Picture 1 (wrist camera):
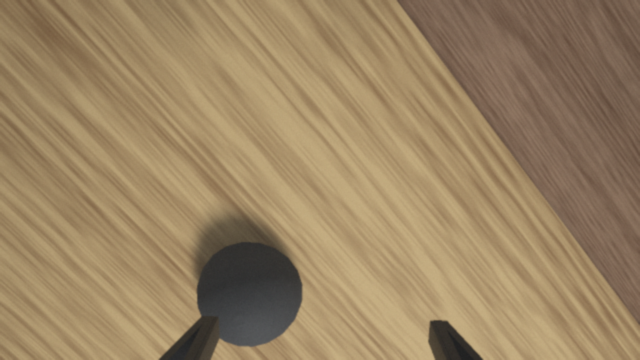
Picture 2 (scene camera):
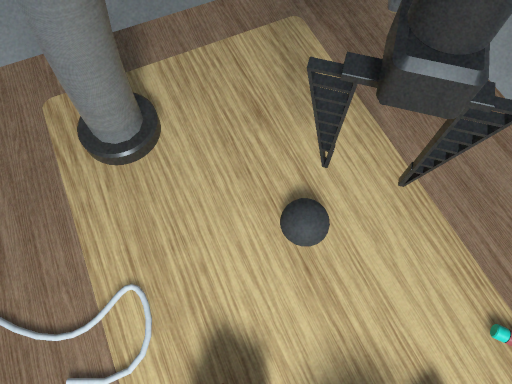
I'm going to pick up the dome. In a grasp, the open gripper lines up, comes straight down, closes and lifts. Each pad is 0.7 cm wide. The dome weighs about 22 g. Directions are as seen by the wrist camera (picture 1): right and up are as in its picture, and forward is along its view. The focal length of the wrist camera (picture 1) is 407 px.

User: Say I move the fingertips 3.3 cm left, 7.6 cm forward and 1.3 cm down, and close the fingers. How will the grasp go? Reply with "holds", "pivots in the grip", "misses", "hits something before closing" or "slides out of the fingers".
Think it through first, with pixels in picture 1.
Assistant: Open fingertips: (191, 297) and (319, 299)
Their height above the table: 0.6 cm
Way in: clear.
The fingers overlap it by 2.0 cm from their tips.
Width at the pads: 4.9 cm
Once gripped, the pads press on it about 15° from head-on.
Weight: about 22 g
Center of mass: (247, 300), 0.1 cm horizontally from the middle of where it's gripped
The pads can hold that.
Answer: holds

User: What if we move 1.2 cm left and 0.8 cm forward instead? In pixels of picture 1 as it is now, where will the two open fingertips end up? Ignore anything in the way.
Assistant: (188, 318) and (385, 321)

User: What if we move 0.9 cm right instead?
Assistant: (249, 327) and (458, 331)

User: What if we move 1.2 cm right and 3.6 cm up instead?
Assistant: (259, 205) and (468, 208)

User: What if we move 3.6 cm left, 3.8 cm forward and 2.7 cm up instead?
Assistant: (152, 222) and (311, 224)
